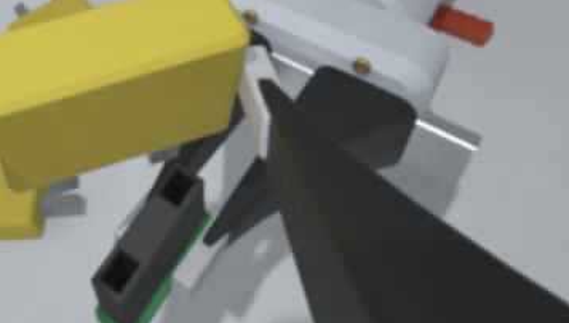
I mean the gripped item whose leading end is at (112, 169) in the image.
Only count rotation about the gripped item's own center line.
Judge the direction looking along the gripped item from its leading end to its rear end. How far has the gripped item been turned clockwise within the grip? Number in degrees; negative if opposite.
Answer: 18
